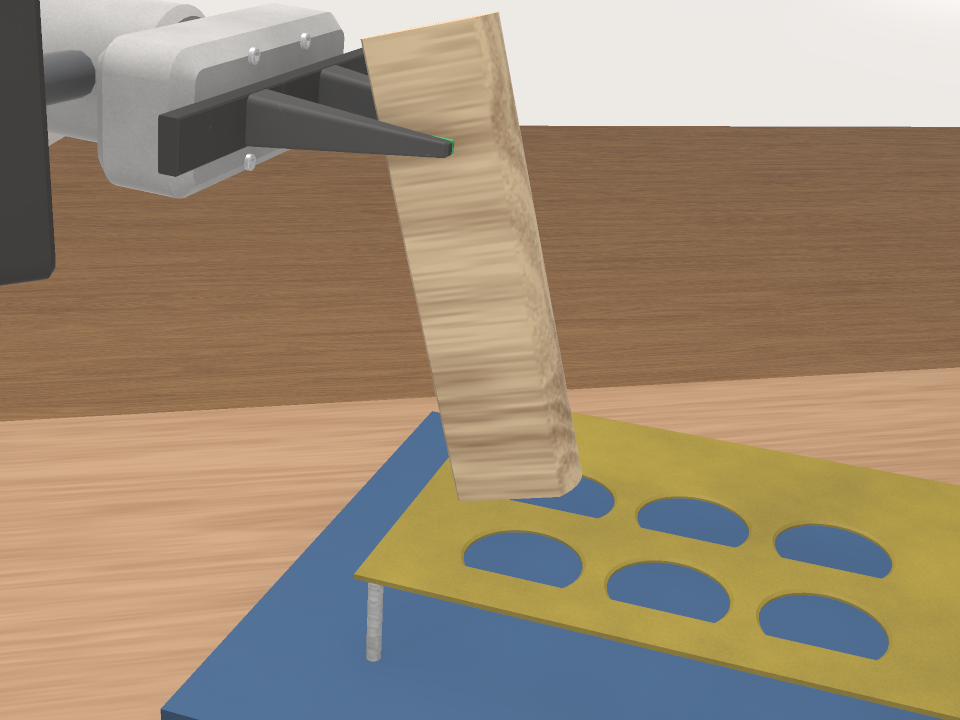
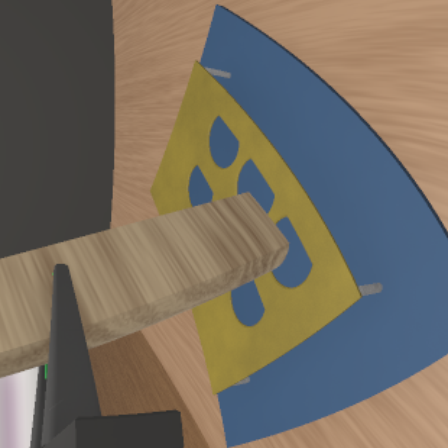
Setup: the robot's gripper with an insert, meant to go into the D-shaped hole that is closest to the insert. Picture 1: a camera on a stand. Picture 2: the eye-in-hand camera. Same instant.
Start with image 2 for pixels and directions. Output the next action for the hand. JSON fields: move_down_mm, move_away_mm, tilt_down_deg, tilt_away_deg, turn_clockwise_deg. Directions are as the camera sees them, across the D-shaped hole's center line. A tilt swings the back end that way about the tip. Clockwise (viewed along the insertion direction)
{"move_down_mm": 10.6, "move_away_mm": 12.8, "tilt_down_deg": -13, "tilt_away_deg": 8, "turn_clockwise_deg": 0}
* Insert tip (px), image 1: (519, 483)
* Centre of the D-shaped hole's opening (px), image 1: (523, 558)
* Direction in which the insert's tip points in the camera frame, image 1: [0.19, 0.94, 0.28]
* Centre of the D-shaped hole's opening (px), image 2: (288, 252)
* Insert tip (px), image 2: (258, 231)
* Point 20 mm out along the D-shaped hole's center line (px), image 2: (264, 252)
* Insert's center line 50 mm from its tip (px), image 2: (186, 258)
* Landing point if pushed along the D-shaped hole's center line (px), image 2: (303, 232)
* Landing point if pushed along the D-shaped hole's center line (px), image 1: (511, 583)
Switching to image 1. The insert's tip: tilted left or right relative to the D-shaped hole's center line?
Right
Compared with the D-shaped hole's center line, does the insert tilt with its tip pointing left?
No
